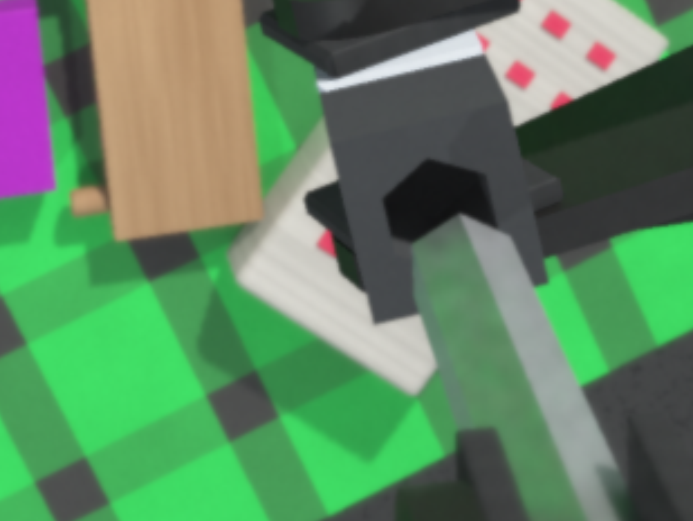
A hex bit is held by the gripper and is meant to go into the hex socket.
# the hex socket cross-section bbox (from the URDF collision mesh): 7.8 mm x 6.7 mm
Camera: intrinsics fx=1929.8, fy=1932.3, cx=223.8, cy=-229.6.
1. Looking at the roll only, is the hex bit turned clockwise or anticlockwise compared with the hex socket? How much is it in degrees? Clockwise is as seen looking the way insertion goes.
clockwise, 10°
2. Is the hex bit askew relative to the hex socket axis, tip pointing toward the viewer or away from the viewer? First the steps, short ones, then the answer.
If it were straight, the hex bit would be seen about 26° from end-on
It's seen about 27° from end-on
Its rear end leans 27 - 26 = 1° away from the viewer, so its tip points toward the viewer
=> toward
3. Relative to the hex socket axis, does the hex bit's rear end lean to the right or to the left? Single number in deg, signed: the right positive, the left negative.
+2
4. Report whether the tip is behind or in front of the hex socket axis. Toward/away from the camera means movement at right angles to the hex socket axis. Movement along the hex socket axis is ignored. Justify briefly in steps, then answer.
Tip at (460, 264), hex socket at (440, 214)
Gap along the axis ≈ 4.2 mm
Pushed straight in, it lands at (451, 235)
Its miss has a component of 23.6 px away from the viewer
Scale that way ≈ 14.83 px/mm
Offset = 23.6 / 14.83 = 1.6 mm
=> behind
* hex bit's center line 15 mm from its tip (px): (509, 388)
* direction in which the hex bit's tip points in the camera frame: [-0.06, -0.19, 0.98]
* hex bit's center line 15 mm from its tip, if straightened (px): (500, 383)
